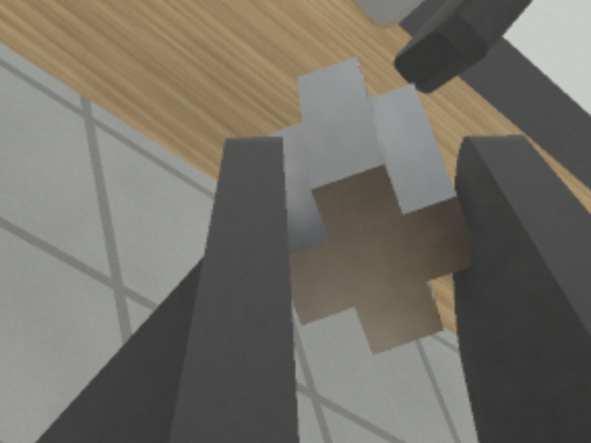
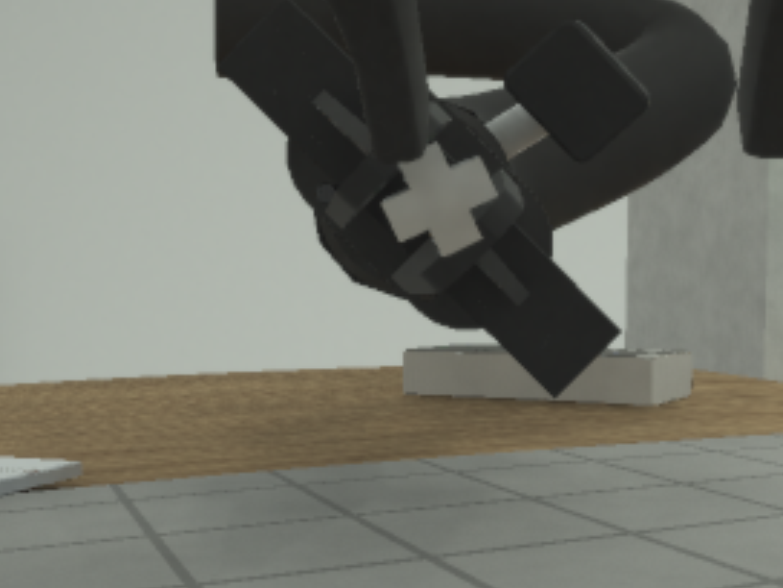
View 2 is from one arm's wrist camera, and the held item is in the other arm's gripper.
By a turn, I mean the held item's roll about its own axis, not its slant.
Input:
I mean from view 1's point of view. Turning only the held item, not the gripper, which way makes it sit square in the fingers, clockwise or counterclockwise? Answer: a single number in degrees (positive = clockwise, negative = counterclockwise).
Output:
20
